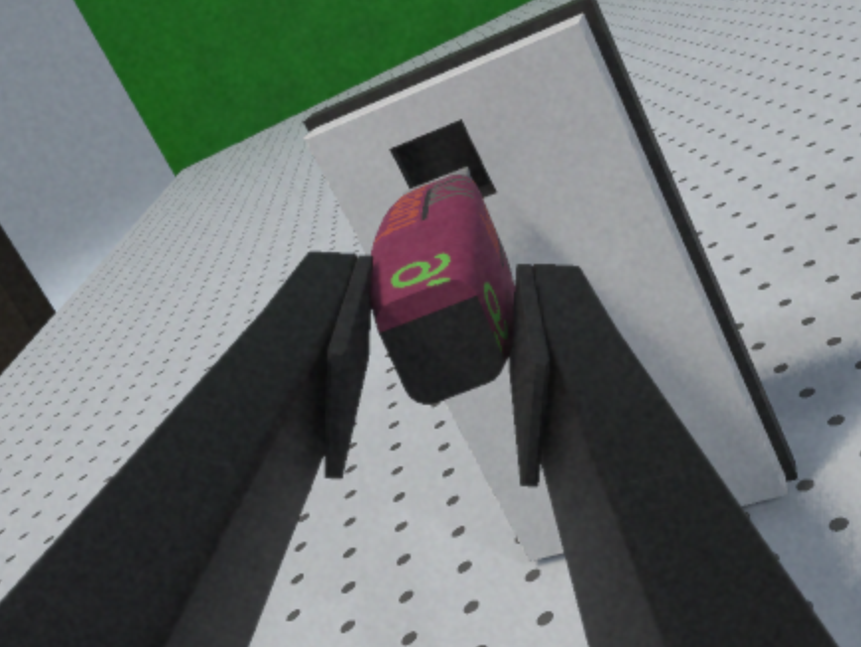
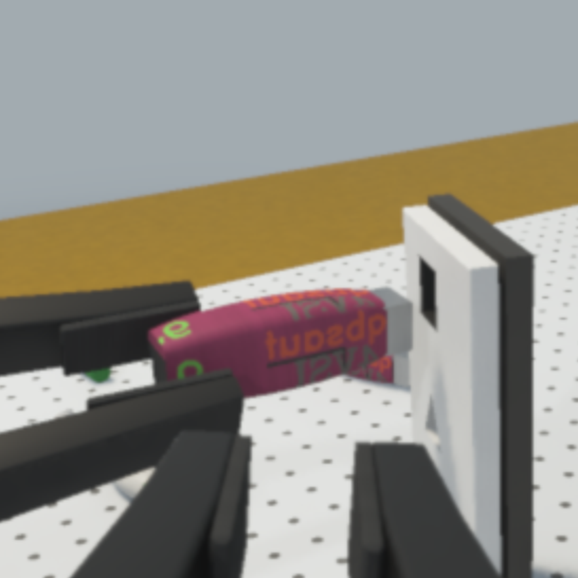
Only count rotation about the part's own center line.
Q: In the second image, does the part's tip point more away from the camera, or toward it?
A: away
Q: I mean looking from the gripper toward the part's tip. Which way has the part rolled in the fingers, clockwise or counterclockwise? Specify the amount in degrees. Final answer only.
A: 25.6 degrees counterclockwise
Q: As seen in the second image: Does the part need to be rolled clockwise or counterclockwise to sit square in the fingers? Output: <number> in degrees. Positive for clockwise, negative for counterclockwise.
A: 25.6
